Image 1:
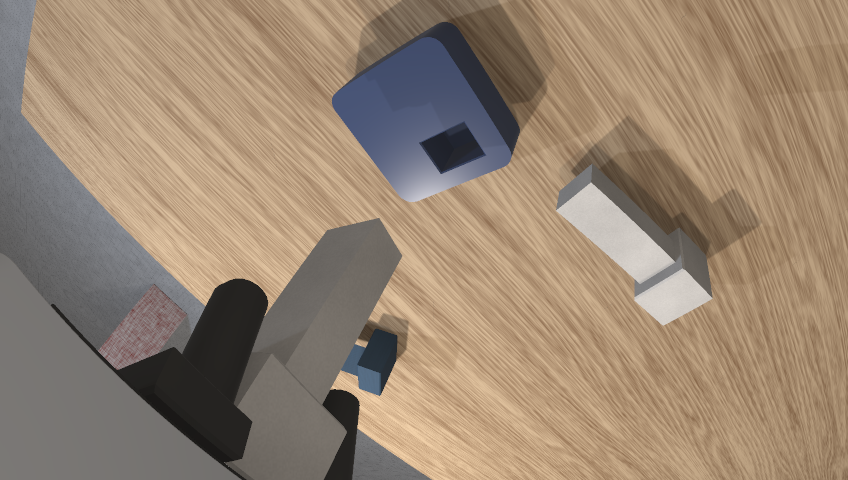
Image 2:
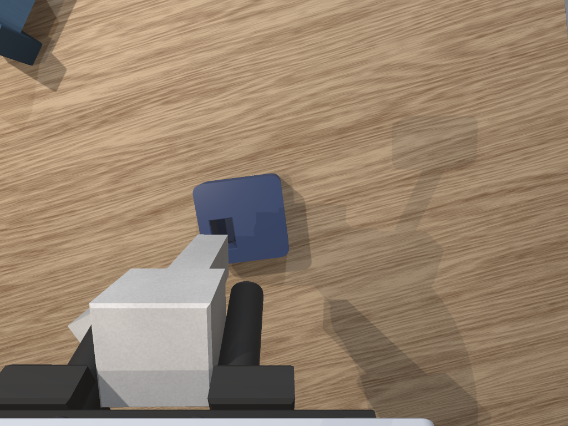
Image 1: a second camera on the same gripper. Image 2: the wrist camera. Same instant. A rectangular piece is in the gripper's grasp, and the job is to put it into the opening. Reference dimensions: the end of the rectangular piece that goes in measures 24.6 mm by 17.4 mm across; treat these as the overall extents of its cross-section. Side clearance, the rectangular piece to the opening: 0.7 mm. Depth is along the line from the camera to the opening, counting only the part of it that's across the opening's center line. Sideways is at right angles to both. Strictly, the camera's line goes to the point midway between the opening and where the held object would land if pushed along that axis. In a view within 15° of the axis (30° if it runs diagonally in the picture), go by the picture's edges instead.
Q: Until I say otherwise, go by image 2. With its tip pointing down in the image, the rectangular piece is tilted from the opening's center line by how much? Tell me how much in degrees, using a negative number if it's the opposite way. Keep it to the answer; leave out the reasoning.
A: 0

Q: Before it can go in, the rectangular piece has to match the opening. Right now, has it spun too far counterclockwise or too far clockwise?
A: clockwise

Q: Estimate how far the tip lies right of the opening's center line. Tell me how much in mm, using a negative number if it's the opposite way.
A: 7.8

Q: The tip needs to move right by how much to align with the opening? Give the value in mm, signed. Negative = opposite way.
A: -7.8

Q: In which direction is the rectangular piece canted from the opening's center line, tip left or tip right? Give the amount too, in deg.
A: 1° left

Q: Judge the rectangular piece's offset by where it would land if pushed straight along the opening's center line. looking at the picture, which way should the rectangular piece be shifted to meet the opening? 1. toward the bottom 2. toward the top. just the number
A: 1
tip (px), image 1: (364, 242)
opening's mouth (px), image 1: (452, 148)
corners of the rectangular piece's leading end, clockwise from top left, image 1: (327, 230), (379, 217), (402, 256), (350, 264)
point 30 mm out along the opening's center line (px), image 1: (433, 182)
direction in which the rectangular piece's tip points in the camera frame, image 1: [0.32, -0.63, 0.71]
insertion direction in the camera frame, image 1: [0.32, -0.64, 0.70]
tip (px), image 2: (213, 254)
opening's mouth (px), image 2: (223, 234)
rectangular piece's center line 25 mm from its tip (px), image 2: (204, 270)
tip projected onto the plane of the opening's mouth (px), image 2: (232, 224)
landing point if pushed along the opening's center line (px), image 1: (429, 140)

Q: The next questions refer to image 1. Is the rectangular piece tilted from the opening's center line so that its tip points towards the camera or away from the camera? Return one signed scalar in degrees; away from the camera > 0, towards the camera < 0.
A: 0

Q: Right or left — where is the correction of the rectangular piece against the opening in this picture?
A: Right

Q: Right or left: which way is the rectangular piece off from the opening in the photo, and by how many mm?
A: Left, 11.5 mm
